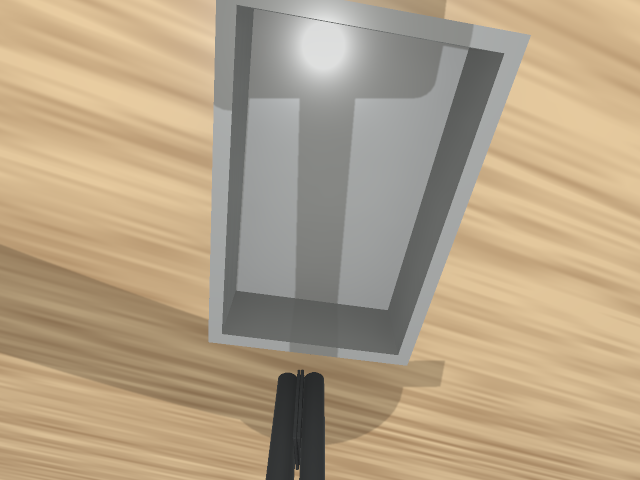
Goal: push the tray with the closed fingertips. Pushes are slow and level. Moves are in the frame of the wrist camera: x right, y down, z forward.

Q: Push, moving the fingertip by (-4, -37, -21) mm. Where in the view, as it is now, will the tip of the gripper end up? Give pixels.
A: (285, 292)

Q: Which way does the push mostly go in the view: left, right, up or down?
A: up

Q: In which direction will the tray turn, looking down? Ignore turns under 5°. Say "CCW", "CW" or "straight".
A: CW

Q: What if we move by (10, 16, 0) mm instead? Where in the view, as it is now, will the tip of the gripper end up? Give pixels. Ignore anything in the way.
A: (329, 427)

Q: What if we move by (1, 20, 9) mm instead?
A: (306, 426)
